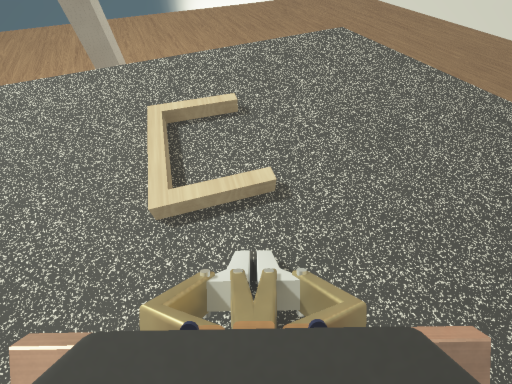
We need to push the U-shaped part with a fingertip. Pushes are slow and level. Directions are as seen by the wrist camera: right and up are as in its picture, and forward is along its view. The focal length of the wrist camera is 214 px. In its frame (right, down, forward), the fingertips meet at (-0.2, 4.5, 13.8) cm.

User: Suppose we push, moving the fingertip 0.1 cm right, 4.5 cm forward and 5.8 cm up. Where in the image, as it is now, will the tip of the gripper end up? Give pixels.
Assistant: (255, 176)

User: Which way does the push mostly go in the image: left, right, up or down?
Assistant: up

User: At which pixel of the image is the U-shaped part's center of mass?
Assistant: (187, 146)

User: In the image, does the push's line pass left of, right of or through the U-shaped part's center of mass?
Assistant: Right of it

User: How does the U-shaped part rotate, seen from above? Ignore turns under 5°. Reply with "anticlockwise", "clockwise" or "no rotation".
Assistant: anticlockwise
